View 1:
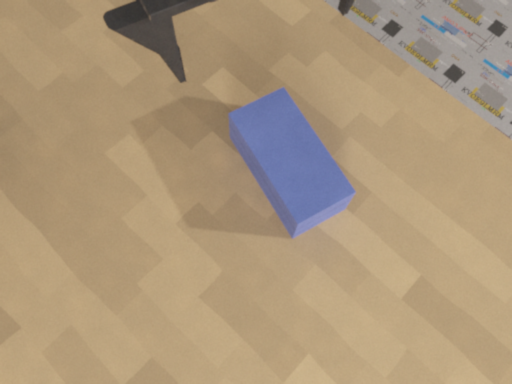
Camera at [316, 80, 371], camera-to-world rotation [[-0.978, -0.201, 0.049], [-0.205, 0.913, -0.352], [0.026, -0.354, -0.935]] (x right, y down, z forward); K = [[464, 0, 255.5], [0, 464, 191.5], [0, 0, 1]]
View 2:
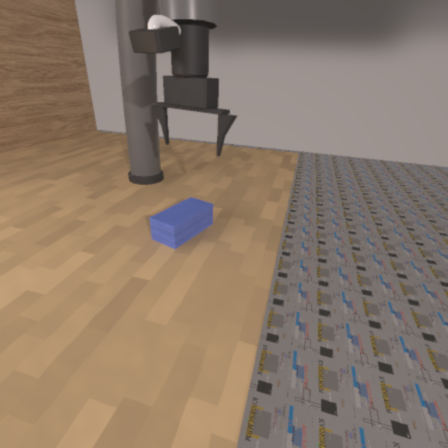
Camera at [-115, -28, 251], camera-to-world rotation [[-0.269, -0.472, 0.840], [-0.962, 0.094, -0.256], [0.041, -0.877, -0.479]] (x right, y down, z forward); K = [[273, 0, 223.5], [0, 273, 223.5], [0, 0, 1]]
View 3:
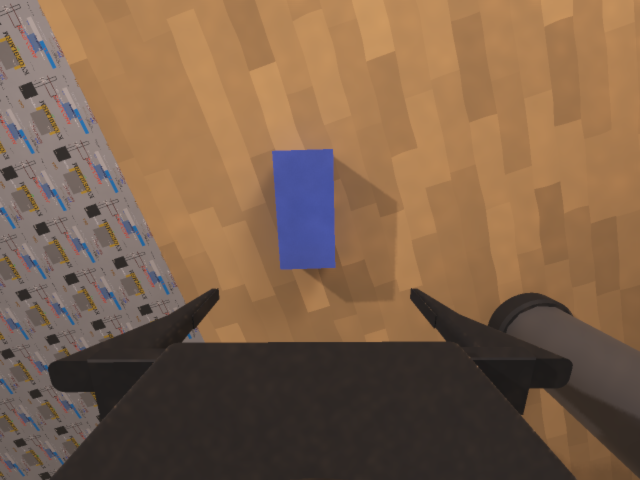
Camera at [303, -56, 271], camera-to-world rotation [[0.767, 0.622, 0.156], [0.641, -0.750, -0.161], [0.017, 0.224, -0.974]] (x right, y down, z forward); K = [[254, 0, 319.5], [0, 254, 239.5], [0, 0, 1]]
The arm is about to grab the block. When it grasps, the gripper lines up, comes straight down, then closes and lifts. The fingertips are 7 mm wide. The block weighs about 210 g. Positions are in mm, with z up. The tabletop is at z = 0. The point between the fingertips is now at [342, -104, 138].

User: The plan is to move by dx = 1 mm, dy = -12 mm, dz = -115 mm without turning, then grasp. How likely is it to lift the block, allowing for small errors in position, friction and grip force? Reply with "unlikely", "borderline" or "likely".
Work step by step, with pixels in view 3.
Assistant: Open fingertips: [254, 253] and [361, 253]
Their height above the table: 23 mm
Way in: clear.
The fingers overlap it by 19 mm from their tips.
Width at the pads: 52 mm
Once gripped, the pads press on it head-on.
Weight: about 210 g
Center of mass: [306, 209], 44 mm horizontally from the middle of where it's gripped
The pads can hold that.
Answer: likely

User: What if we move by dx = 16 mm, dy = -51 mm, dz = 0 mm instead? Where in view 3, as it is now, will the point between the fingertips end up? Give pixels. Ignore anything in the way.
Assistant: [281, 368]

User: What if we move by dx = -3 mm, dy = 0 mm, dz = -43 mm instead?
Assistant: [311, 265]
